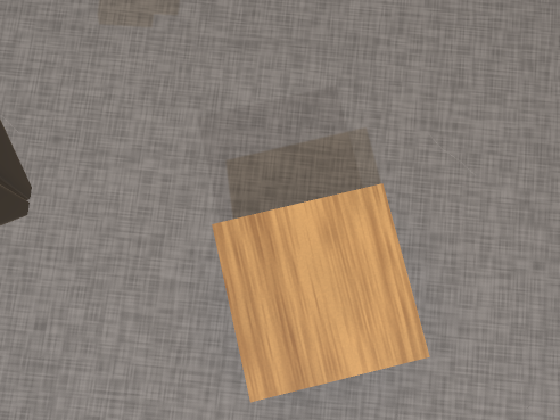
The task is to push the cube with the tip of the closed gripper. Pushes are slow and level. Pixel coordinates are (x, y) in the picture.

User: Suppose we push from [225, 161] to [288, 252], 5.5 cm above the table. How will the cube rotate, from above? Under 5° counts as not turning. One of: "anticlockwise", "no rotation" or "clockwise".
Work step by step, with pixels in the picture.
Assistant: In the picture, it goes mostly down.
The center of mass is at [319, 294]. Projected to the push's height, it's at [318, 290].
The push's line passes through the center of mass.
Pushing down, through the center of mass, slides it with almost no turn.
Answer: no rotation
